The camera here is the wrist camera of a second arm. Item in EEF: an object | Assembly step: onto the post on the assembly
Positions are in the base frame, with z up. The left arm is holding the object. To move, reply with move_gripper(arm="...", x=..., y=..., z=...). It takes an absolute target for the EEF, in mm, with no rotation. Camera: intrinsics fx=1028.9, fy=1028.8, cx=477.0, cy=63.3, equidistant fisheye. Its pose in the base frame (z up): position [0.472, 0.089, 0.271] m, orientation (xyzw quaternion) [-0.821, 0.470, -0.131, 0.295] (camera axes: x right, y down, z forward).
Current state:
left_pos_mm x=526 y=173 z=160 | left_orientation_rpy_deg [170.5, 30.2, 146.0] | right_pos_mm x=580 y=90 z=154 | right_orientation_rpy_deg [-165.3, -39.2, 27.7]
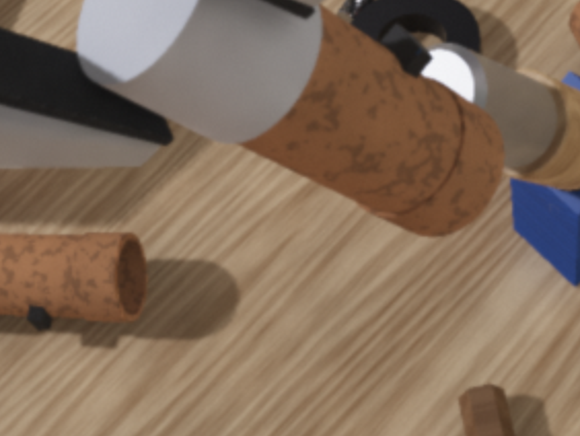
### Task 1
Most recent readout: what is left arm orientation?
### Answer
[170.5, 30.2, 146.0]
